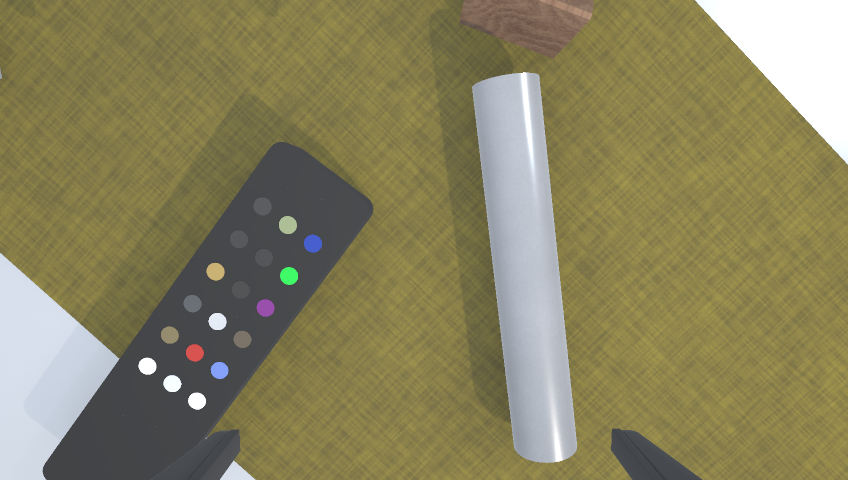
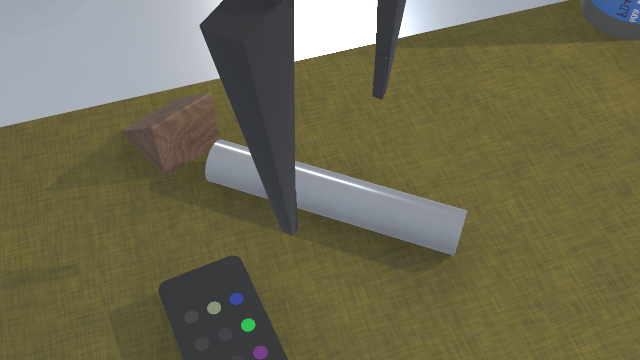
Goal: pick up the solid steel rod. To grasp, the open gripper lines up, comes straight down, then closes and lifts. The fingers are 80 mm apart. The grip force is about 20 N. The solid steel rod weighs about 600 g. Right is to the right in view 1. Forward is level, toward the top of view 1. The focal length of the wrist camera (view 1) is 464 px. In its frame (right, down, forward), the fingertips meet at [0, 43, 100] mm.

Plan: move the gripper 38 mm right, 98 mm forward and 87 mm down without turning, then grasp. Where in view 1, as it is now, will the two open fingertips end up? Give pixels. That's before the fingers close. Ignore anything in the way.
[419, 75] and [628, 74]

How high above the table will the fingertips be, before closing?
15 mm

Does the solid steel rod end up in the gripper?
No.
